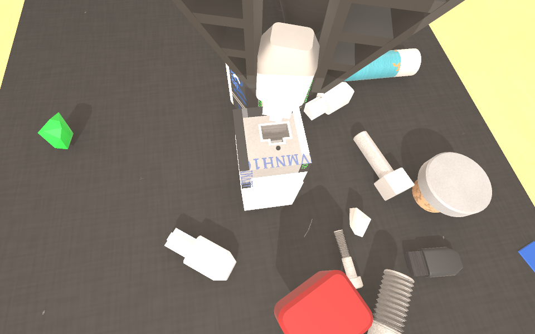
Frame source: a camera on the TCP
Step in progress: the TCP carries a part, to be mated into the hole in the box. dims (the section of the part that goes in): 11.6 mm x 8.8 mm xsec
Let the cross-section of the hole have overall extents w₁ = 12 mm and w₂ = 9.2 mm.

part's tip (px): [276, 110]
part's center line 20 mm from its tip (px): [282, 82]
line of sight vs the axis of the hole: 31.1°
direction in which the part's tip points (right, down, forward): [-0.06, 0.26, 0.96]
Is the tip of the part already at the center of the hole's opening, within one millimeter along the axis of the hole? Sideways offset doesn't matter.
no
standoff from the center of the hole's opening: 8.7 mm
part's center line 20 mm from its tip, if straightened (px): [281, 76]
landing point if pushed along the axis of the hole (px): [275, 121]
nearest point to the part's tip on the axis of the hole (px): [276, 120]
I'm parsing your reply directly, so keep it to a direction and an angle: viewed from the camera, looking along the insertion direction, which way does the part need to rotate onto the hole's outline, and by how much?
counterclockwise 16.0°
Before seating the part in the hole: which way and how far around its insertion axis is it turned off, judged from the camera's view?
clockwise 16.0°
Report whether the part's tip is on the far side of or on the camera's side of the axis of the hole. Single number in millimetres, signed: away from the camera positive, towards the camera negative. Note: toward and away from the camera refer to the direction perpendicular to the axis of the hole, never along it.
5.2
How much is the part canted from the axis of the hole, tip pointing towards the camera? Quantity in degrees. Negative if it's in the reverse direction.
-7.4
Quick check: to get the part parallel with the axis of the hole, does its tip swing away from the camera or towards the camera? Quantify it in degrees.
7.4° towards
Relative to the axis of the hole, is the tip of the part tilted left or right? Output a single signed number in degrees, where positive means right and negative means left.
-2.1
